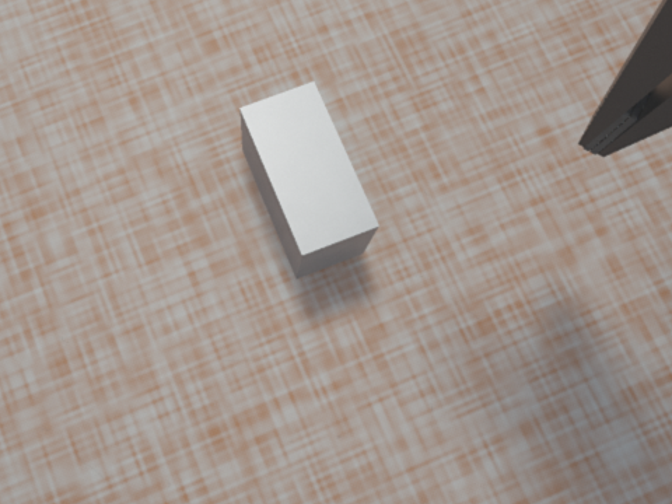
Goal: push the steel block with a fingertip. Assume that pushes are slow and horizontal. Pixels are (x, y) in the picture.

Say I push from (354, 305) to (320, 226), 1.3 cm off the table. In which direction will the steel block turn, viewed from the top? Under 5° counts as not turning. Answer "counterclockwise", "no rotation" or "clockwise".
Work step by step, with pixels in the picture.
In the picture, it goes mostly up.
The center of mass is at (304, 184). Projected to the push's height, it's at (303, 188).
The push's line passes through the center of mass.
Pushing up, through the center of mass, slides it with almost no turn.
Answer: no rotation
